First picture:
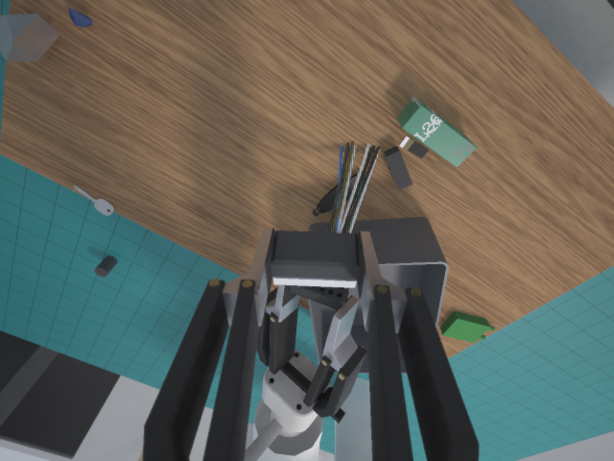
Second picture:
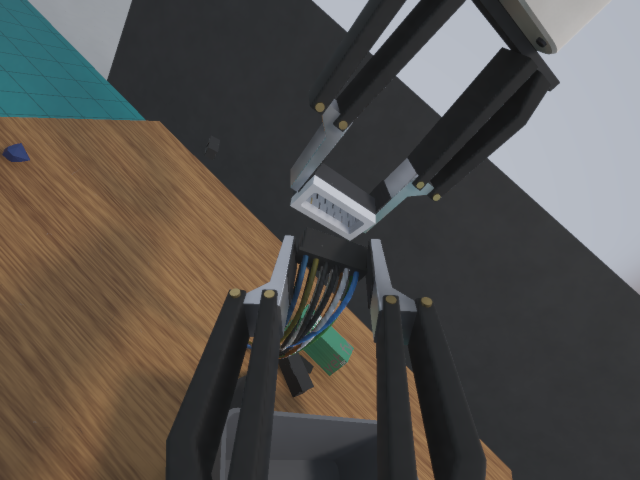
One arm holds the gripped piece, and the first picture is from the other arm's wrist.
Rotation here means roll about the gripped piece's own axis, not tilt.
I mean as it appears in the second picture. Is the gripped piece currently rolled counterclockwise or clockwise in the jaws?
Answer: clockwise

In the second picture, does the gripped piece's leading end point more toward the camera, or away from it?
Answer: away
